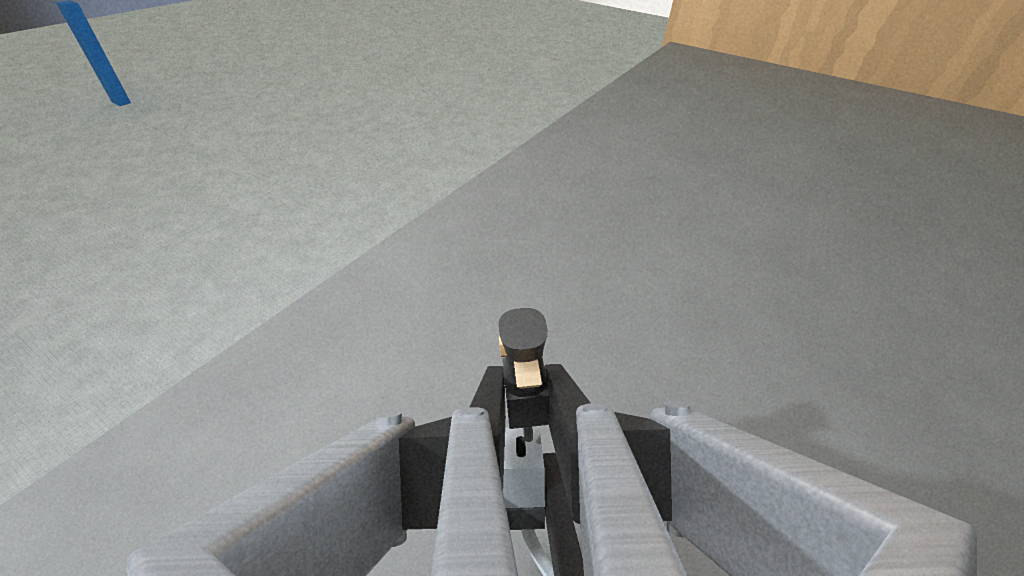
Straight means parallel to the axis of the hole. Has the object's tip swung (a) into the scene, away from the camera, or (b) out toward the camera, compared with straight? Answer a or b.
a
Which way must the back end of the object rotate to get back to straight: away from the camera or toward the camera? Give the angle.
Away from the camera, 27.3°
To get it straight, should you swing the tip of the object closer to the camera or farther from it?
closer
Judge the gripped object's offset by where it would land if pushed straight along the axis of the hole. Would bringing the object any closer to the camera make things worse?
No
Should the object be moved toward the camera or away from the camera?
toward the camera
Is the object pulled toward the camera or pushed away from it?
pushed
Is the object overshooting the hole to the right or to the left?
right
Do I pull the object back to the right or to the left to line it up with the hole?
left
